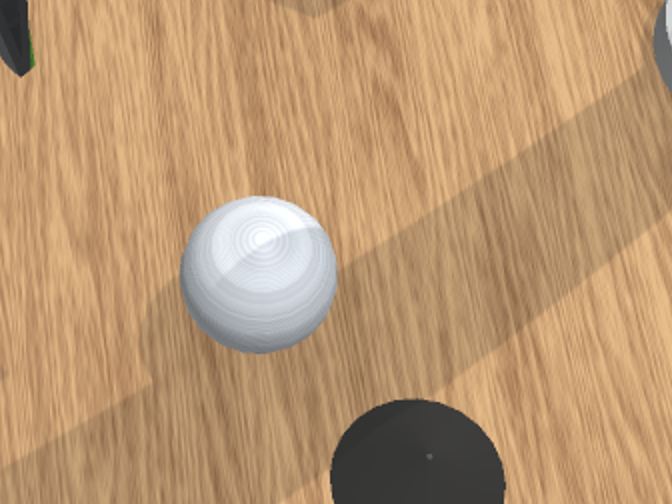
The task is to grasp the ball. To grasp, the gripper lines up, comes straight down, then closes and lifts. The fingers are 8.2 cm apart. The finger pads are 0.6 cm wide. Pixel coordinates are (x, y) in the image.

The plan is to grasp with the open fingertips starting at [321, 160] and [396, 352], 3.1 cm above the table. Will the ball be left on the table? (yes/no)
yes
